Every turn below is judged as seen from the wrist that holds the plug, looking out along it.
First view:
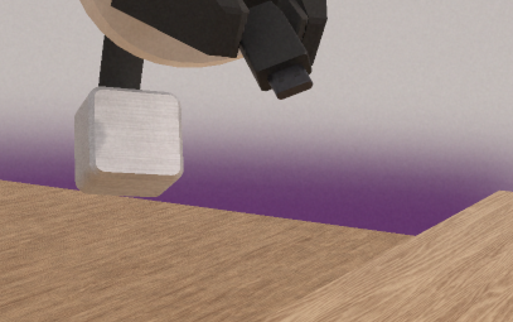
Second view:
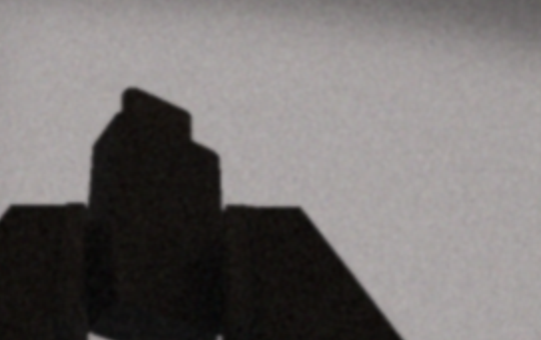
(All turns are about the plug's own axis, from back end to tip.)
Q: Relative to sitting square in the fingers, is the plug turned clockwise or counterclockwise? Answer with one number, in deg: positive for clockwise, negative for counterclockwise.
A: +30
